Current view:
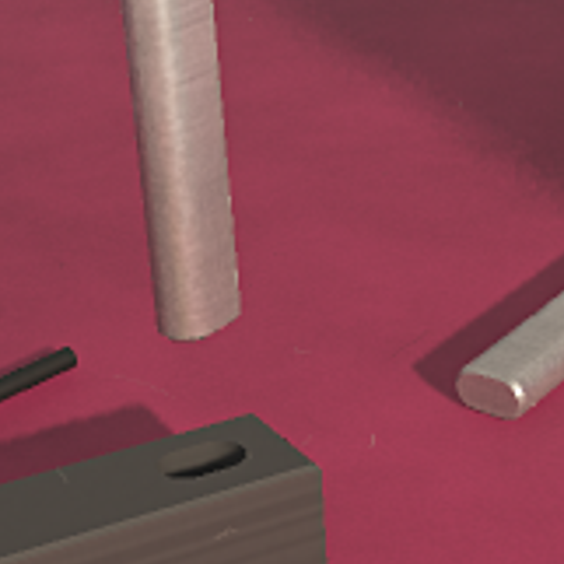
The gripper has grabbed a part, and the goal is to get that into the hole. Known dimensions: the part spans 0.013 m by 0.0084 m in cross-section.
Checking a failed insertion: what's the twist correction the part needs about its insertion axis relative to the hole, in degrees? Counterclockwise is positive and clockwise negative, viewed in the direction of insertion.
-26°
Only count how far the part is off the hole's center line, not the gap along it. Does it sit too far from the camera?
No.
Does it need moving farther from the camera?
Yes.
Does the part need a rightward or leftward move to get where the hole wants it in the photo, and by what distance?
Leftward, 1.3 mm
